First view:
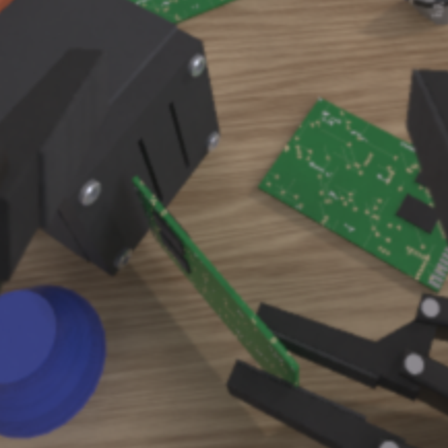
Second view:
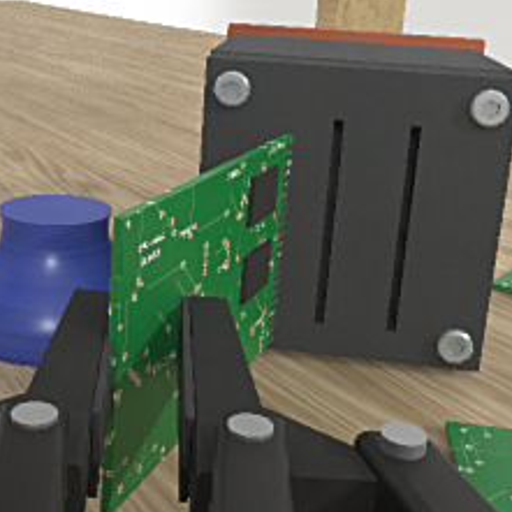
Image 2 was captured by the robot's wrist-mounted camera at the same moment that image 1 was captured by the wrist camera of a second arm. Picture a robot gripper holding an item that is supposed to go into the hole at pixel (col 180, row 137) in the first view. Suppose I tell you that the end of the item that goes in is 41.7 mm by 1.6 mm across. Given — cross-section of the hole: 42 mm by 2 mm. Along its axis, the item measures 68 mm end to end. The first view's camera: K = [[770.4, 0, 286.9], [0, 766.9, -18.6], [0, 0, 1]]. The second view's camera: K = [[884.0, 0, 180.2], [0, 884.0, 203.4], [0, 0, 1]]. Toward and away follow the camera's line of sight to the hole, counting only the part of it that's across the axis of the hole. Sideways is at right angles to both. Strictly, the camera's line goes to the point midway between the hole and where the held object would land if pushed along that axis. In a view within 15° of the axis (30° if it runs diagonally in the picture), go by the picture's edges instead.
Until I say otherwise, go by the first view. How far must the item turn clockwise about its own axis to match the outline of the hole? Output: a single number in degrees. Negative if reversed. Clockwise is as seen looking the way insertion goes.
-1
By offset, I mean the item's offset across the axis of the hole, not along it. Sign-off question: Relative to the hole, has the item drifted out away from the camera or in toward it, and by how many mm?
In toward the camera, 4.5 mm
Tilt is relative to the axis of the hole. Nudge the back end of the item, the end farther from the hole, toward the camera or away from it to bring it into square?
Away from it
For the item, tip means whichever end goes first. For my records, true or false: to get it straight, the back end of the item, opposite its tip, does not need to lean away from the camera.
False
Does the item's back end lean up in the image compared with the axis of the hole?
no
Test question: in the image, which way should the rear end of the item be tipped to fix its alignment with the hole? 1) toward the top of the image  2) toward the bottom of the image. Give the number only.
1
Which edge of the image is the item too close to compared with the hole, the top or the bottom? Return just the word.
bottom
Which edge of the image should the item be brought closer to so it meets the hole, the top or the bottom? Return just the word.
top
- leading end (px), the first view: [145, 208]
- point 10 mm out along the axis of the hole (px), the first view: [205, 152]
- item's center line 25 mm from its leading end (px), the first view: [196, 269]
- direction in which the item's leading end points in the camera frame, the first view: [-0.67, -0.55, 0.49]
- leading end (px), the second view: [279, 239]
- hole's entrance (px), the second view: [403, 232]
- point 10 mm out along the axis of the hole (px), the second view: [407, 247]
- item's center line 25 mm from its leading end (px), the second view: [232, 277]
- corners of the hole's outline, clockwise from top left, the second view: [411, 125], [421, 126], [395, 332], [385, 331]
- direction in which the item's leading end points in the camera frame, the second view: [0.42, -0.22, 0.88]
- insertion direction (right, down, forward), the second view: [0.16, -0.25, 0.95]
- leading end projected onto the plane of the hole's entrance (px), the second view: [280, 233]
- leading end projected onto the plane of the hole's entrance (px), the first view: [133, 201]
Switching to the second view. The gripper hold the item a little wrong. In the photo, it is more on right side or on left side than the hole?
Left side
